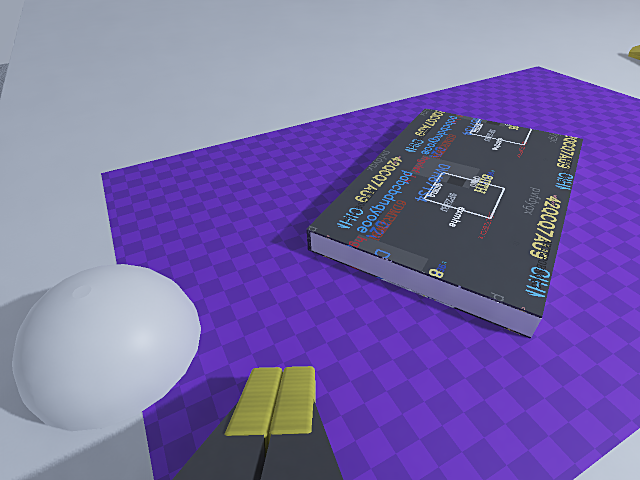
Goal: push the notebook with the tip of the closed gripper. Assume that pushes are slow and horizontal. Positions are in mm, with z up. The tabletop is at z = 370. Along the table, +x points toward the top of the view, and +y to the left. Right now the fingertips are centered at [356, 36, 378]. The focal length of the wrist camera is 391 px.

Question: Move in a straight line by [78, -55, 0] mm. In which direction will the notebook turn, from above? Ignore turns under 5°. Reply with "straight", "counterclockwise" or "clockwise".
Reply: straight
